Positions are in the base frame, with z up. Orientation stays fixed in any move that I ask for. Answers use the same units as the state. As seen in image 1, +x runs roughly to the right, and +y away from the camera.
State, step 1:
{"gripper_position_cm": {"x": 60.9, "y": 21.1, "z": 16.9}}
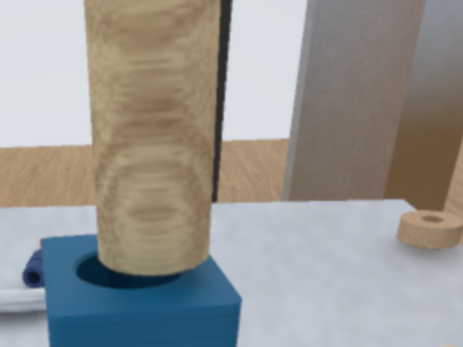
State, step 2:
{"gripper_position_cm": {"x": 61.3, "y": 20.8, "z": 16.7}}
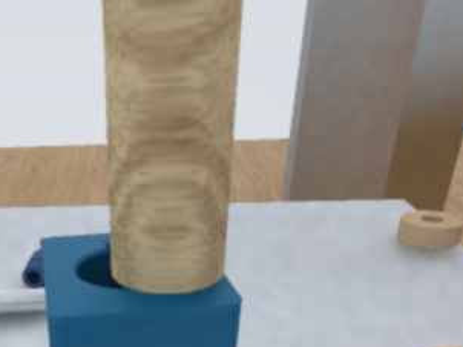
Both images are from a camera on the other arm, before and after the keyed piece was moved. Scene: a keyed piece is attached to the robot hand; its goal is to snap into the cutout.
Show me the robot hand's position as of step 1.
{"x": 60.9, "y": 21.1, "z": 16.9}
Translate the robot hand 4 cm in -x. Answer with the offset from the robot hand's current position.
{"x": -4.0, "y": 0.0, "z": 0.0}
